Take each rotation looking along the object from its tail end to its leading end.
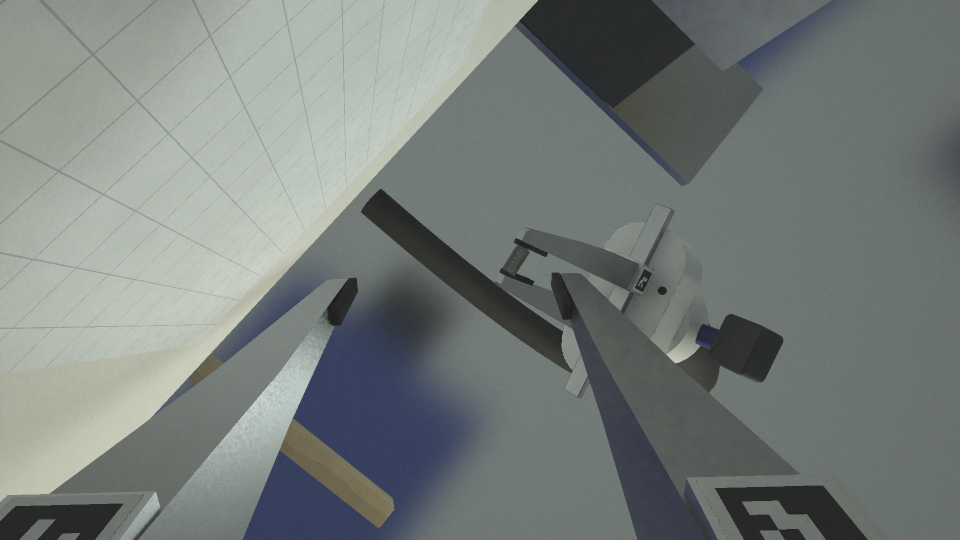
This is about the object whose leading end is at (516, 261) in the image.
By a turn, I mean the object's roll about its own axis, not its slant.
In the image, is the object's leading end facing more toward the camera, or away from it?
toward
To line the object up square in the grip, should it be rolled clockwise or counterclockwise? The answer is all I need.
clockwise
